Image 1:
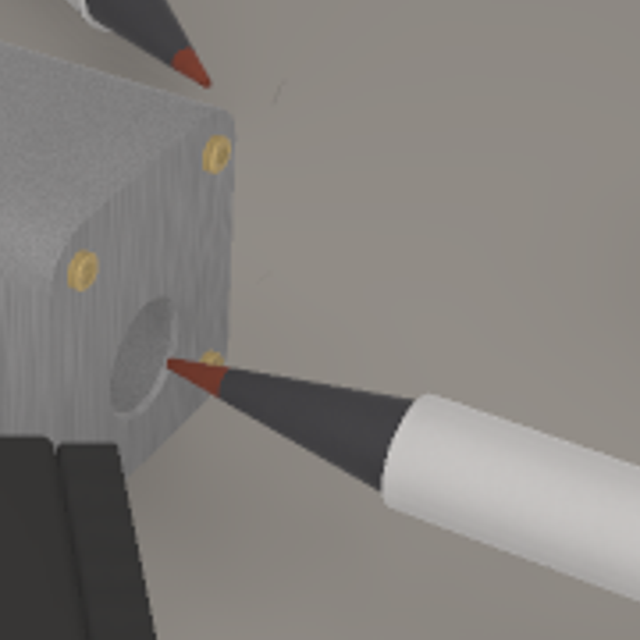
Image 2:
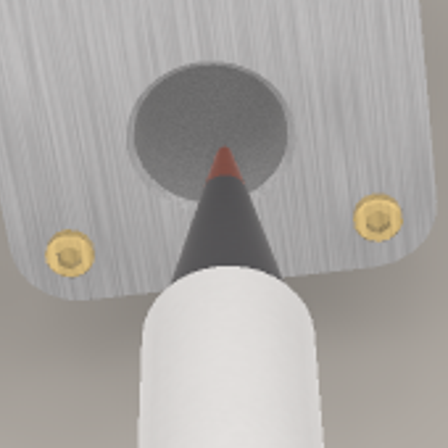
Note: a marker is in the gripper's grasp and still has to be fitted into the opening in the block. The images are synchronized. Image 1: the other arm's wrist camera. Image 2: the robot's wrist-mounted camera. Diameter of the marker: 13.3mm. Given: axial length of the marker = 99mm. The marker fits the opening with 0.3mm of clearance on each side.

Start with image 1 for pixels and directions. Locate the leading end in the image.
(168, 362)
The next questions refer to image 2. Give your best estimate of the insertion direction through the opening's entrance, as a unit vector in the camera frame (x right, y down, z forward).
[0.00, -0.55, 0.84]
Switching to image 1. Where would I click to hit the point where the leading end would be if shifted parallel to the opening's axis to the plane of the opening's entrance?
(150, 356)
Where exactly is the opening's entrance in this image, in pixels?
(145, 358)
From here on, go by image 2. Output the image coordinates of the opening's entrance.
(210, 138)
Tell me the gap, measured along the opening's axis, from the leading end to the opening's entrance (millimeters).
2.5 mm
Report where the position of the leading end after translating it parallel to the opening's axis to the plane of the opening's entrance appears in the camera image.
(223, 140)
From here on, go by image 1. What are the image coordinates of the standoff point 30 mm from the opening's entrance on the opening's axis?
(378, 443)
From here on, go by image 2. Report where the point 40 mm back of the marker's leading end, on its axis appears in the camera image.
(229, 407)
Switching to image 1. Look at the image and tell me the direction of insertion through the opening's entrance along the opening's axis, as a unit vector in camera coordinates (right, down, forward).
[-0.78, -0.31, 0.54]
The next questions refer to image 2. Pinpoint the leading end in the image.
(224, 153)
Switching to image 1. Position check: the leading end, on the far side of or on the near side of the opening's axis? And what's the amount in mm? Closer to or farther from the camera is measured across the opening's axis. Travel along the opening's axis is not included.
Far side, 1.1 mm
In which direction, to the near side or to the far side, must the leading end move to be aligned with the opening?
Near side
